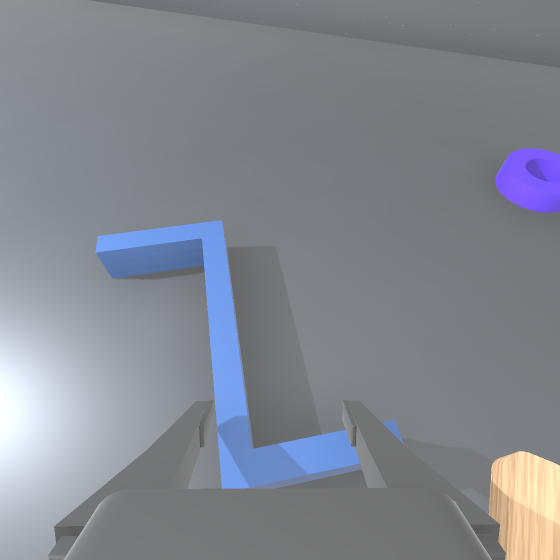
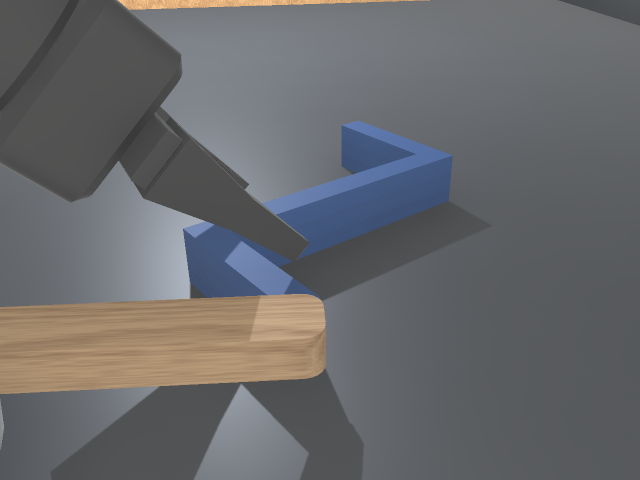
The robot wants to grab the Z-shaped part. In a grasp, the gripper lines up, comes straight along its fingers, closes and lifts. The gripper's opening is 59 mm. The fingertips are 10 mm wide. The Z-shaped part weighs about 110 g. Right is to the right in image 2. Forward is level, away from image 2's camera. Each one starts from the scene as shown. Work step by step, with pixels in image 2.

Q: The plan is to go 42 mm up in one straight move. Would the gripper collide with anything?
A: Path of the gripper's tip: (267, 216) to (262, 124)
Height above the table: 37 mm to 79 mm
Nothing is in the way.
Answer: No.

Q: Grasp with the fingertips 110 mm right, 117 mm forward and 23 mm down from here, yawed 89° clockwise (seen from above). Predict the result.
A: Open fingertips: (422, 172) and (498, 155)
Their height above the table: 15 mm
Way in: a finger hits the Z-shaped part at (403, 141).
Answer: A finger hits the Z-shaped part on the way in.

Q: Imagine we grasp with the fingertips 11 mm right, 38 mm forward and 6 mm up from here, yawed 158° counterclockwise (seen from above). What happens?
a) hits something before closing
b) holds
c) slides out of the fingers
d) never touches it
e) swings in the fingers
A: Open fingertips: (292, 148) and (298, 195)
Their height above the table: 44 mm
Way in: clear.
Between the pads: nothing. They close 16 mm to the side of it.
Answer: d

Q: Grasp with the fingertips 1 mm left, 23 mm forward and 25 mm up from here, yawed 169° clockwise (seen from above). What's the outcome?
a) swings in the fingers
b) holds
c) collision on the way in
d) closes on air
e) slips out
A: Open fingertips: (232, 127) and (305, 162)
Their height above the table: 63 mm
Way in: clear.
Between the pads: nothing. They close 43 mm short of it.
Answer: d

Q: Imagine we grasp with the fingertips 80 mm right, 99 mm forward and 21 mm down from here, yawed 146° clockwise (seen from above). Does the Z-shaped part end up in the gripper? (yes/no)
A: Open fingertips: (371, 163) and (466, 181)
Their height above the table: 17 mm
Way in: a finger hits the Z-shaped part at (383, 136).
Answer: no
